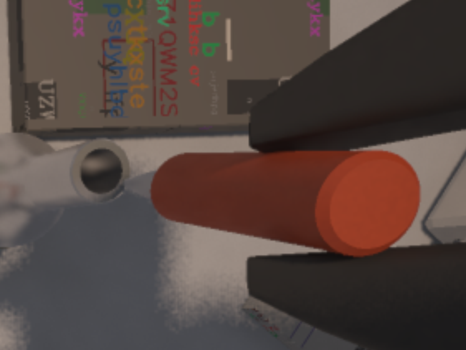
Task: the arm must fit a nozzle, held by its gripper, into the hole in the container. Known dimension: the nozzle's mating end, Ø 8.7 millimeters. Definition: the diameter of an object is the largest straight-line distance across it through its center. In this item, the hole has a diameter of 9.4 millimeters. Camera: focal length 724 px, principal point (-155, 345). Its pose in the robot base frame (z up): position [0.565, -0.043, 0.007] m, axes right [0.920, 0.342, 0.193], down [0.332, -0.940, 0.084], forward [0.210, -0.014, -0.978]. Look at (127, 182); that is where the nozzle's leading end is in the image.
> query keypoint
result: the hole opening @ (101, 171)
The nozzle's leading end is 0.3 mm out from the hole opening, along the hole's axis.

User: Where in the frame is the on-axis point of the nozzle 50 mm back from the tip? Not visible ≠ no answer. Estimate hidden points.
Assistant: (258, 194)

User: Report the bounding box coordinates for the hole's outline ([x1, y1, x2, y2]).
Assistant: [80, 148, 122, 193]

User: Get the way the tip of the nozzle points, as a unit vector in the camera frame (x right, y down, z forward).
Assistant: [-0.01, -0.25, 0.97]

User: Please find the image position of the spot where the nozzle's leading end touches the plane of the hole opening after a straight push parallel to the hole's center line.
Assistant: (126, 182)

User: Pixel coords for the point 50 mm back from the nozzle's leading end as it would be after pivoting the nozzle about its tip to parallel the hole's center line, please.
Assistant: (301, 153)

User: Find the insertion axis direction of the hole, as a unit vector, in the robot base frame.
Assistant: [0.05, 0.07, -1.00]

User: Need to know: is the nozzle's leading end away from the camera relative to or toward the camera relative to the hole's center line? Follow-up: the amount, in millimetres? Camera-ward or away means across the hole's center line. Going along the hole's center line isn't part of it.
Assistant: away, 5 mm

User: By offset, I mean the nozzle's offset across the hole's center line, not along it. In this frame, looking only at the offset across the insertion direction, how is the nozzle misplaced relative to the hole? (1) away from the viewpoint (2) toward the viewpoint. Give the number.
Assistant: 1

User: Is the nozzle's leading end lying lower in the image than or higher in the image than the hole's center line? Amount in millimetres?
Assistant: lower, 3 mm

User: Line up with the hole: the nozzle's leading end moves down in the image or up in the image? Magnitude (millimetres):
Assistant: up, 3 mm

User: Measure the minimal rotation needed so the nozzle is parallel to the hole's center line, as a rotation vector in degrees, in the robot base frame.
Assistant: [-9, 4, 0]

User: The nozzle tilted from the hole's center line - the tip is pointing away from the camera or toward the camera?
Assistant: away

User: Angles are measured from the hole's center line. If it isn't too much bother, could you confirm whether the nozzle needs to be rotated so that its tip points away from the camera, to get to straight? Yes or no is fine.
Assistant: No

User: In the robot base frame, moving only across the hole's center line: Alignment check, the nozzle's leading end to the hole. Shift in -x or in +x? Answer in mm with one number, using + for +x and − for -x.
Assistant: -6

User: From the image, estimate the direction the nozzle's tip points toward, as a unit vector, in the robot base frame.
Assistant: [0.11, 0.22, -0.97]

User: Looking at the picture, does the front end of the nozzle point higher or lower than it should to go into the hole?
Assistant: higher

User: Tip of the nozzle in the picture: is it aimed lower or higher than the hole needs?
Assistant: higher
